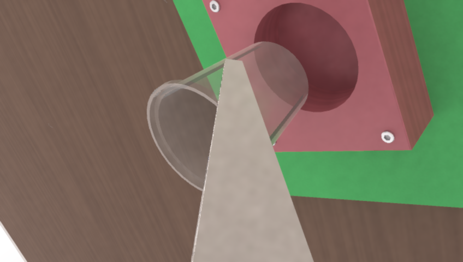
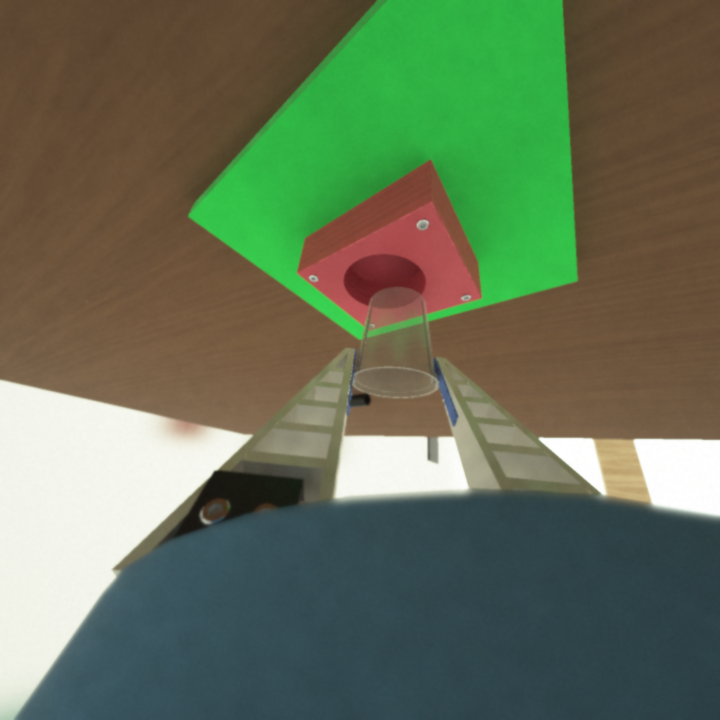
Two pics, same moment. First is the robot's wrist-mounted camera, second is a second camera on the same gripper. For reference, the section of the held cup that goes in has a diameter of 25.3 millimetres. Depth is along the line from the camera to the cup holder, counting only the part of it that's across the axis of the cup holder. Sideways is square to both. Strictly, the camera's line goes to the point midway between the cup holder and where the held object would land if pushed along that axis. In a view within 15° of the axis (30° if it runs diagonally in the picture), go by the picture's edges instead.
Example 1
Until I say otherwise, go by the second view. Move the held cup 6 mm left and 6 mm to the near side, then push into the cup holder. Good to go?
Yes. It's already straight, so go ahead.
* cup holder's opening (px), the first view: [302, 60]
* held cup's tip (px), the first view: [272, 79]
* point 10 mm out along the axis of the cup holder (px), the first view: [286, 74]
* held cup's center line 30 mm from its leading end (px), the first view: [215, 127]
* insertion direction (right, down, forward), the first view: [0.59, -0.51, 0.63]
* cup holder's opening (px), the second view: [384, 285]
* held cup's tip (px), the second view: [397, 305]
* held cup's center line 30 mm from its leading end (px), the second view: [394, 365]
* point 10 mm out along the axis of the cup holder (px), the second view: [382, 303]
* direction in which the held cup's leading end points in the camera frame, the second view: [0.09, -0.91, 0.41]
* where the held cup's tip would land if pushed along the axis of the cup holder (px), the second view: [397, 293]
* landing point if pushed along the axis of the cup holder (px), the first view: [283, 70]
